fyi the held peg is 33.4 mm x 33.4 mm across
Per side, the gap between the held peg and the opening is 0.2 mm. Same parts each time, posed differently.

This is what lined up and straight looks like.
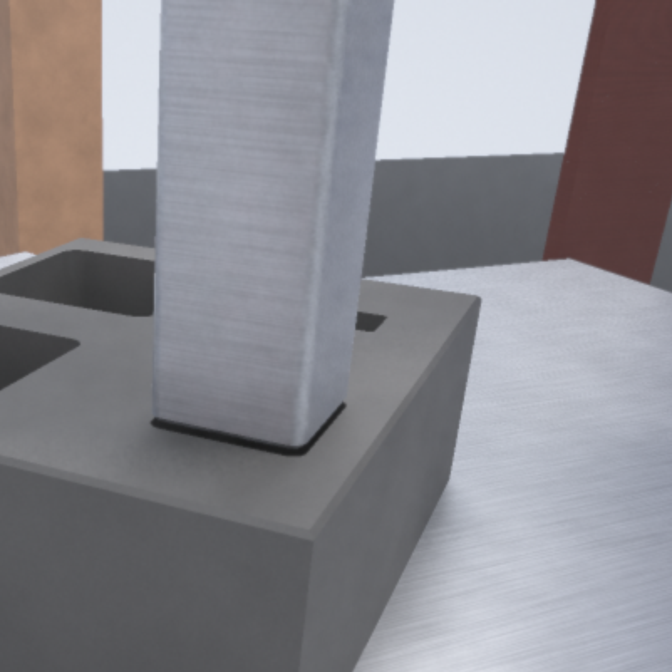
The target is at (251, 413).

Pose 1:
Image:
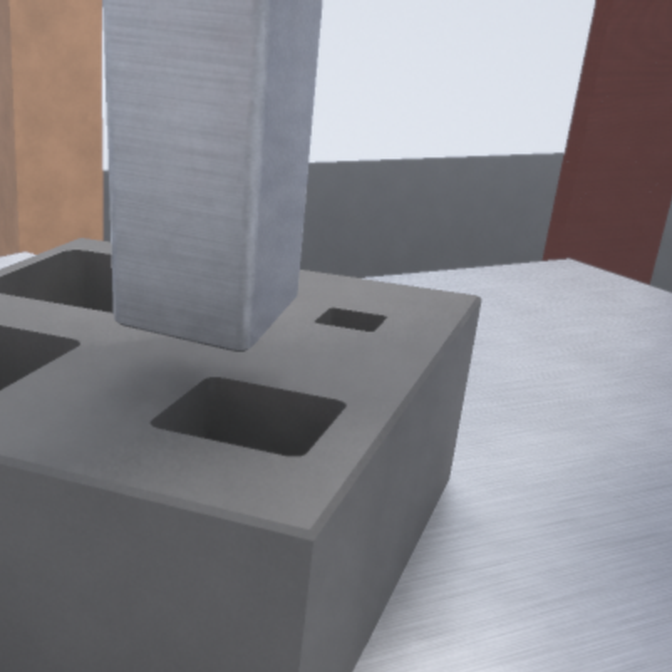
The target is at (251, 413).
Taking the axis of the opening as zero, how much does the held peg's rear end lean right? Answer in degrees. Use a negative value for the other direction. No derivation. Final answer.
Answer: -0.9
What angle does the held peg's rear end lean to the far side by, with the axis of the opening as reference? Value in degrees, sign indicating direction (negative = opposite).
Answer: -9.4
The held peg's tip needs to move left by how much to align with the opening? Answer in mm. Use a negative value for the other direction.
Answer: -11.0

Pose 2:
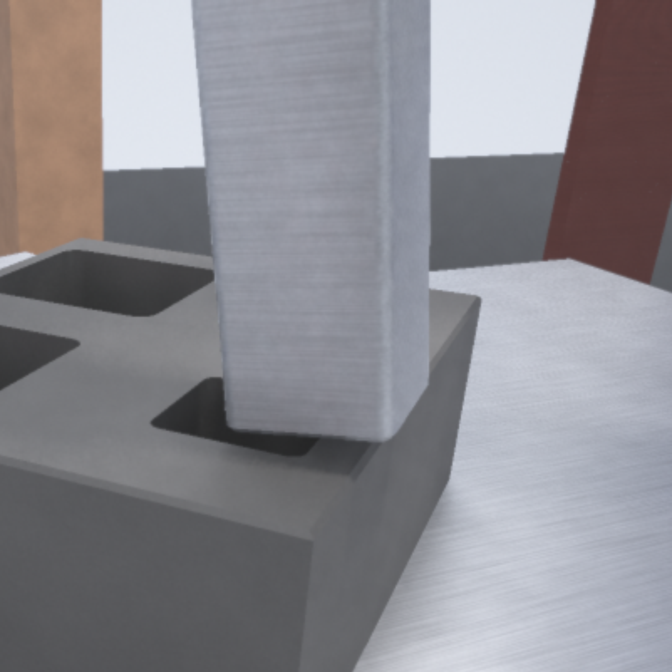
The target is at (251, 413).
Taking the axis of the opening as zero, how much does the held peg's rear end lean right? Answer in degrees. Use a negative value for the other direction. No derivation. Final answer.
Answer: -8.0
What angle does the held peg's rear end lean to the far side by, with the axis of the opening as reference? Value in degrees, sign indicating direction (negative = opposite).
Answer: +1.5
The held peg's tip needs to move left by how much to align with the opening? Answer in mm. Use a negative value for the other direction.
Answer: +16.2

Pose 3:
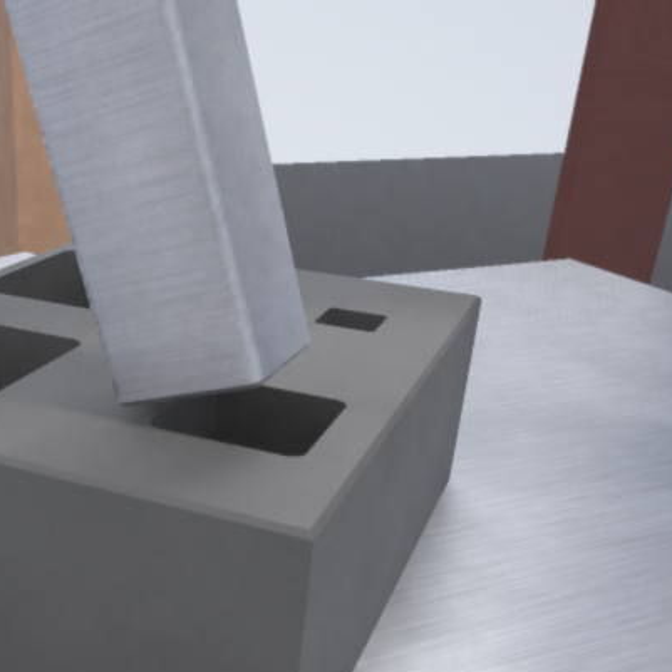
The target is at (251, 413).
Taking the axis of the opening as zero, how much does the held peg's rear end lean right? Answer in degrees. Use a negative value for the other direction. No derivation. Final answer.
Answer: -16.9
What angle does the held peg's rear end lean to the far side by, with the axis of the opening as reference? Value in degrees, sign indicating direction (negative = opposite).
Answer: +8.1
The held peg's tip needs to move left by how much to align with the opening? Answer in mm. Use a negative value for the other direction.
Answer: -7.8
